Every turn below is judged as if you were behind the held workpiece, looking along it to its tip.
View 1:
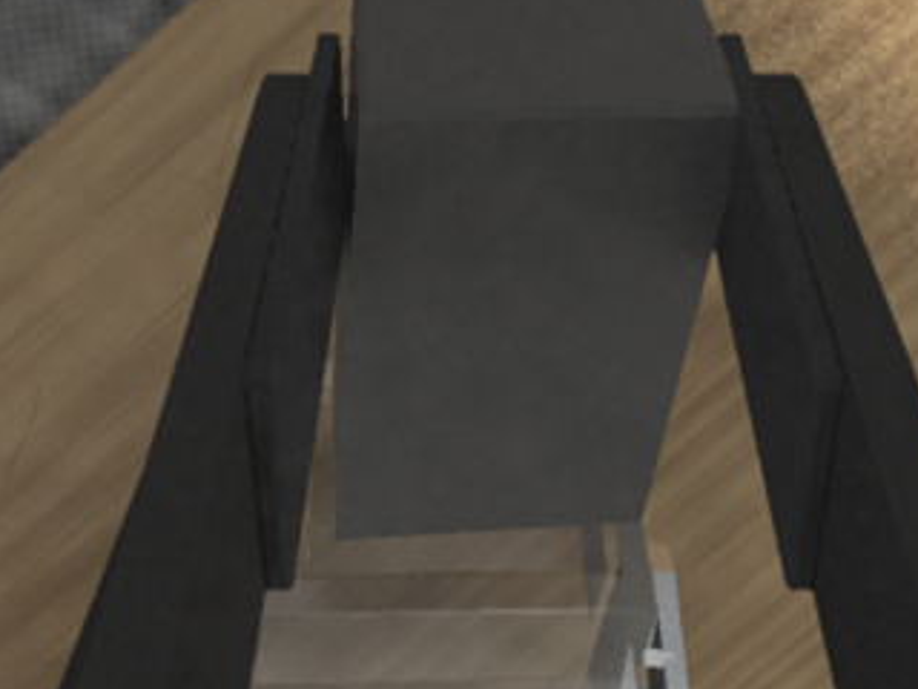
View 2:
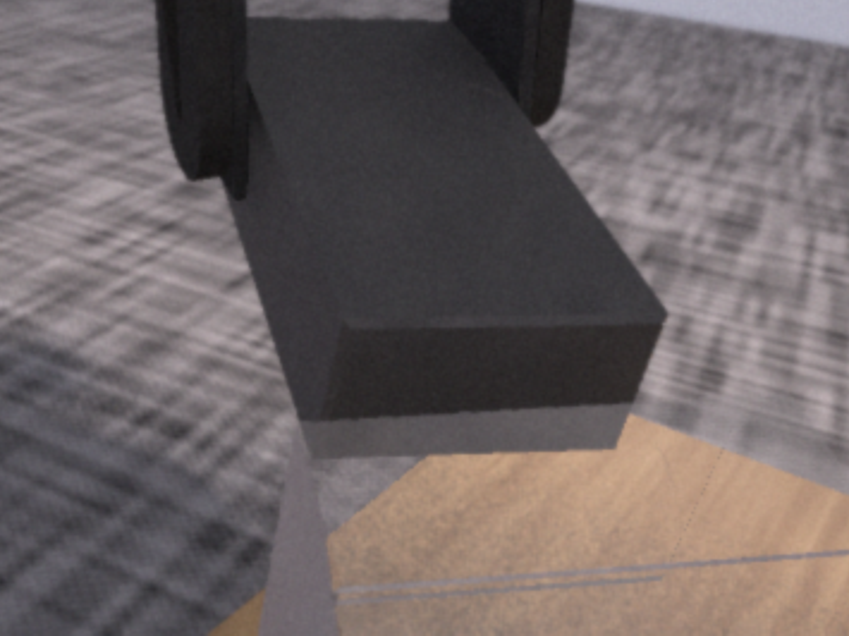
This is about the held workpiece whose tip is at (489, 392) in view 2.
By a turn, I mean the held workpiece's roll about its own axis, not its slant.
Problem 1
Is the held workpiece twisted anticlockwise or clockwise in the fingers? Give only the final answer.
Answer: anticlockwise
